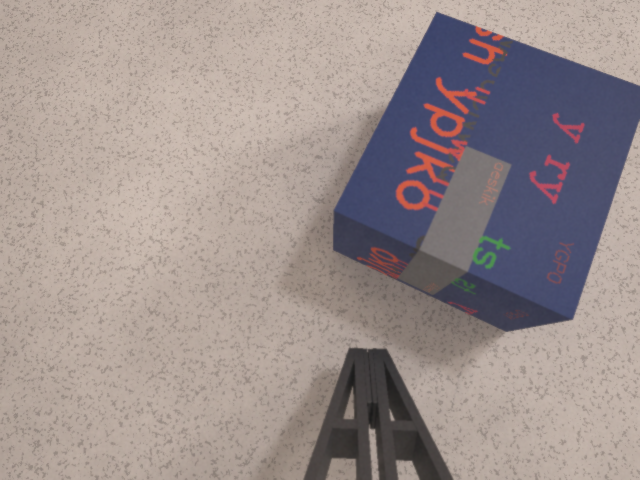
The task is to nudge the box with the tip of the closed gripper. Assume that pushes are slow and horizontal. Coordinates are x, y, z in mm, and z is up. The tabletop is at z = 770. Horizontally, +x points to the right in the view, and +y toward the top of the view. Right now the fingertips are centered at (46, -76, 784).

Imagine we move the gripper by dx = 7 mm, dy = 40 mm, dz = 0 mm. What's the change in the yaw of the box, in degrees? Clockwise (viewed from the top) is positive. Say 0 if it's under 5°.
12
